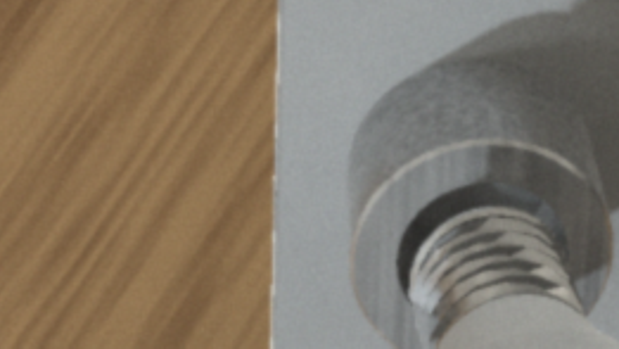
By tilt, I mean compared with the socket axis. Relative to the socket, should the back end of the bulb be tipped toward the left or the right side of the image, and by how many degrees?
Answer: Toward the left side, 4 degrees
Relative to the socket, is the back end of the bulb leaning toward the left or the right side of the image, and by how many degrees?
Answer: Toward the right side, 4 degrees
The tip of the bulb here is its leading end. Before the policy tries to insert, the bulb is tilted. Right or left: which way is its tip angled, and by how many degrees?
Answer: Left, 4 degrees
